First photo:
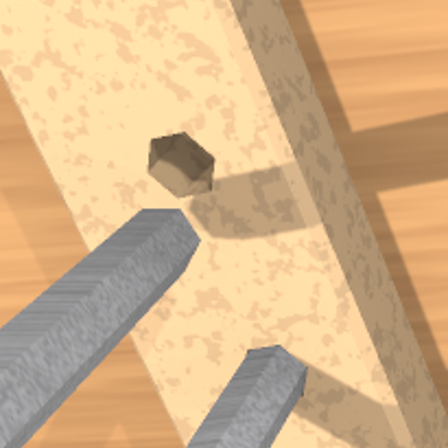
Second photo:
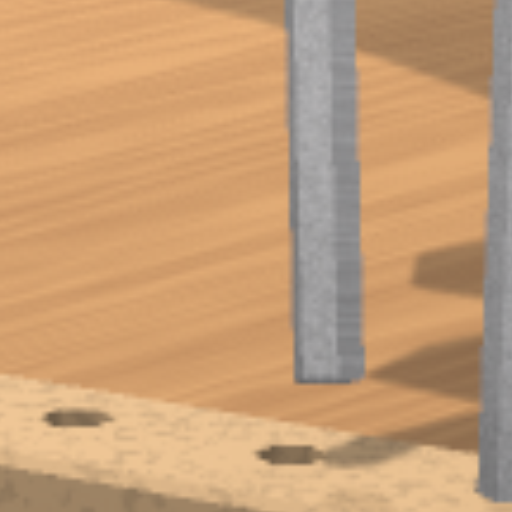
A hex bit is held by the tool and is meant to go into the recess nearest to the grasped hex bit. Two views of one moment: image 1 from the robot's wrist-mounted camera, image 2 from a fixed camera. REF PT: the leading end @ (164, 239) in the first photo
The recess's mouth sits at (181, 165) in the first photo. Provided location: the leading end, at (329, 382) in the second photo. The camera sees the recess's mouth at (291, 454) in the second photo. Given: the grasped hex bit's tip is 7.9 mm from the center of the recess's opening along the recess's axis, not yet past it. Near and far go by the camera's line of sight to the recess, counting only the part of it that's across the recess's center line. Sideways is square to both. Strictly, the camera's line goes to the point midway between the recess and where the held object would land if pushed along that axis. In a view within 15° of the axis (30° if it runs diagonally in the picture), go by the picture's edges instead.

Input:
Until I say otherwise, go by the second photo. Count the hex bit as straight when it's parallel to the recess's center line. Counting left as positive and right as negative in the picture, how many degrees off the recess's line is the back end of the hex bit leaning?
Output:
3°

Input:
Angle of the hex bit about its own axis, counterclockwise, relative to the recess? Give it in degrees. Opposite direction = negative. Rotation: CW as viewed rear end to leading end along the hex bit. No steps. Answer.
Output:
-16

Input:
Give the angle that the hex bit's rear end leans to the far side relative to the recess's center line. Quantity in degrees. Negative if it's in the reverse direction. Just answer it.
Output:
18

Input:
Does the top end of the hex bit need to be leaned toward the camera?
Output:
Yes

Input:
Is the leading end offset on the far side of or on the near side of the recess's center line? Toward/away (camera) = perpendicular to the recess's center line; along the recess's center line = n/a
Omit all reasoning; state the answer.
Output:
Near side

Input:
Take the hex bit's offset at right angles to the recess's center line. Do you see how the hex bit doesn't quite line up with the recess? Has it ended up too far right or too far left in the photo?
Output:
It's ended up too far right.

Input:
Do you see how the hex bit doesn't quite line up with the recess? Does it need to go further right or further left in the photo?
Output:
It needs to go further left.
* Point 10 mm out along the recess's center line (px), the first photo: (137, 214)
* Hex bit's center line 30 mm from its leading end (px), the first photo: (59, 339)
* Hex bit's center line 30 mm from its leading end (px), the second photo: (321, 79)
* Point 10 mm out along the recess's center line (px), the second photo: (294, 356)
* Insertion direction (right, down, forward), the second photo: [-0.05, 0.99, 0.15]
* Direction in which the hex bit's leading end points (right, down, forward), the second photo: [0.04, 0.99, -0.14]
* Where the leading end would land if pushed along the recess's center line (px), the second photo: (326, 460)
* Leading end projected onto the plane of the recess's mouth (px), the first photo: (197, 200)

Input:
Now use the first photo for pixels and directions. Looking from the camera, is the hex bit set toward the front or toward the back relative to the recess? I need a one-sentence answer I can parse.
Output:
It is set toward the back.
